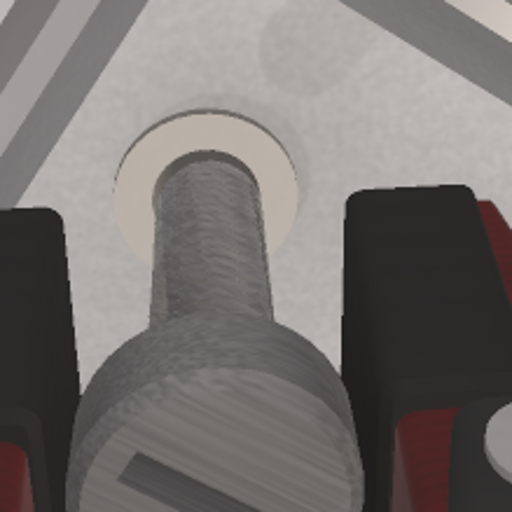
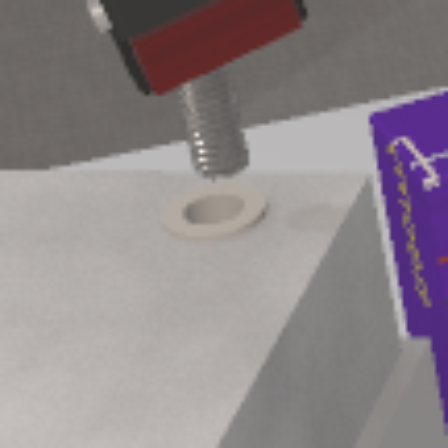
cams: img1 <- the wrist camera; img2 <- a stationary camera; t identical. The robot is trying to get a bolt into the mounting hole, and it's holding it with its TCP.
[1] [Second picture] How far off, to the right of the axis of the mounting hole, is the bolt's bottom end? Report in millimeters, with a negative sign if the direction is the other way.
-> 2

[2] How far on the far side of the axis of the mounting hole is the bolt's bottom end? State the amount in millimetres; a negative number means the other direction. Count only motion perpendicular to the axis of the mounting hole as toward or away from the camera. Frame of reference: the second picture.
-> 0

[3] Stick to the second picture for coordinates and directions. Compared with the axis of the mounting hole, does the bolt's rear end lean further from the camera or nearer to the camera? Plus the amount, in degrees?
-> Further, 0.3°

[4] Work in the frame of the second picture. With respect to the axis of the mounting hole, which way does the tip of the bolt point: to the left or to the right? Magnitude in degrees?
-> Right, 0.1°
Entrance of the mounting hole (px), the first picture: (206, 199)
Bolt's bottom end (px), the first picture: (209, 207)
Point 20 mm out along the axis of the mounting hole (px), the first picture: (210, 328)
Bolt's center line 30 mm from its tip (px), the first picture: (215, 447)
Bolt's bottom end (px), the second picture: (222, 166)
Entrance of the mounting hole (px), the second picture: (214, 209)
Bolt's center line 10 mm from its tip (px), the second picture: (209, 104)
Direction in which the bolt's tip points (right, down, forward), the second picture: [0.07, 0.86, 0.51]
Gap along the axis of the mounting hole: 6 mm
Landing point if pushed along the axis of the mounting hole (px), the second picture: (230, 205)
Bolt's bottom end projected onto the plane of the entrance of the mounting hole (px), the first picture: (208, 172)
